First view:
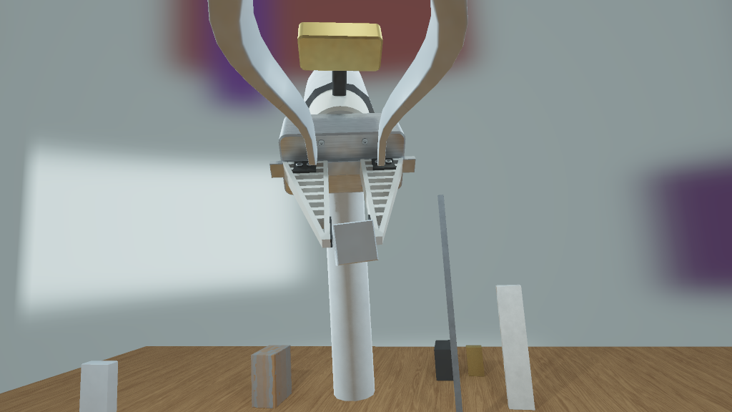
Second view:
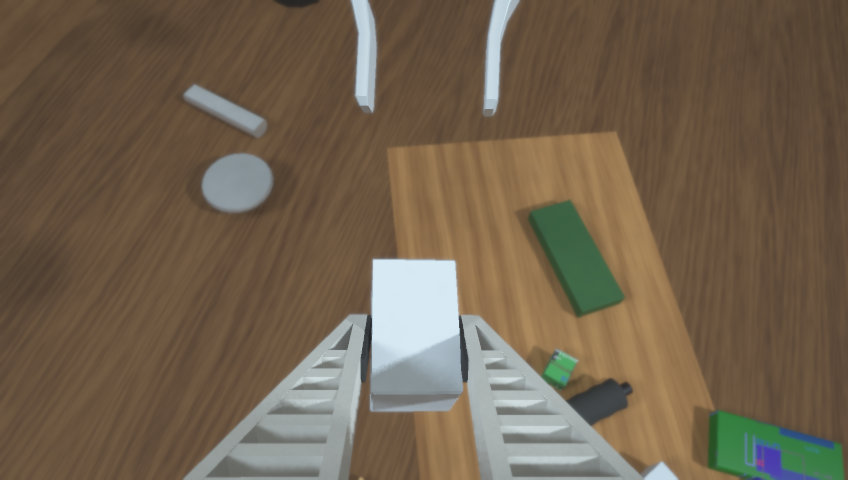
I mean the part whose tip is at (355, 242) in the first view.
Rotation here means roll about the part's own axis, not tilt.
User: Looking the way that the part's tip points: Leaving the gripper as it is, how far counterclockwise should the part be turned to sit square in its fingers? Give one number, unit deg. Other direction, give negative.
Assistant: 4.3
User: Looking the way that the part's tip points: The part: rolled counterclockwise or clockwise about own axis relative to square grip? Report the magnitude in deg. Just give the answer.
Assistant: 4.3° clockwise
